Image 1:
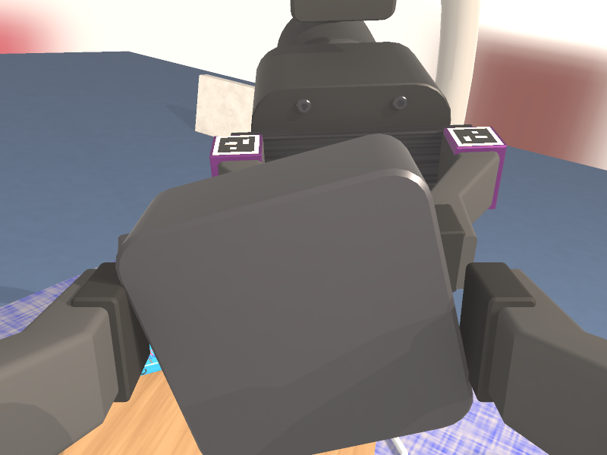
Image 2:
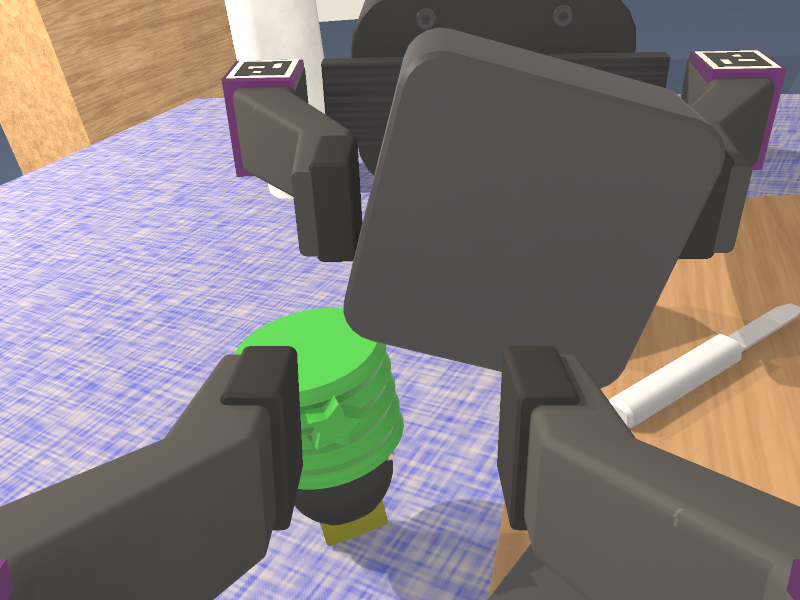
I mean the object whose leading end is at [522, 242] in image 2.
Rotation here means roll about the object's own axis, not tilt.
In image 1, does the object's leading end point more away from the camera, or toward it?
away
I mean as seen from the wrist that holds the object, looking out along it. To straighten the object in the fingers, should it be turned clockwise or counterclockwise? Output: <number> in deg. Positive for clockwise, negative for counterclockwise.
15.8
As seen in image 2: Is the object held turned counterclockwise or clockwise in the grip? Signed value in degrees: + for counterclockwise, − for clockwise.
-15.8
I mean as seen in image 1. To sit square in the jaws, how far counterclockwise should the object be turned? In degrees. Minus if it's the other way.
-15.8
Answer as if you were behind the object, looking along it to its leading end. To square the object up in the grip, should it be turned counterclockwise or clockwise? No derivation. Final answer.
clockwise
